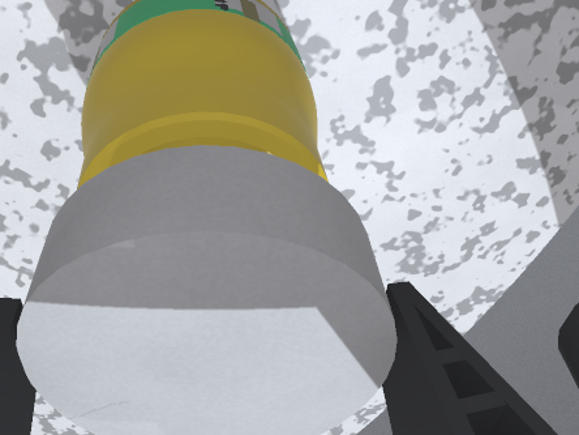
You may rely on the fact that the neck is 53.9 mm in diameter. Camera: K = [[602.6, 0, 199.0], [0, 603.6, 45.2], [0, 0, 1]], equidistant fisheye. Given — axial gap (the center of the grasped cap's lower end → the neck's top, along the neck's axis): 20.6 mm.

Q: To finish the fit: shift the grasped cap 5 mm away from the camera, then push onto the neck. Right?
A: No. Swing the grasped cap's rear end 2° right and 2° away from the camera, pivoting on its leading end. Then make that move, and guide it straight on.
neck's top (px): (203, 226)
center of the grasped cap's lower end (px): (207, 281)
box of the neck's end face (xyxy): [78, 120, 328, 306]
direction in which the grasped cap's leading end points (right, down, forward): [0.02, -0.39, 0.92]
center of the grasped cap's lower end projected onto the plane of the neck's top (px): (203, 207)
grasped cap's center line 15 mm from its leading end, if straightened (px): (210, 350)
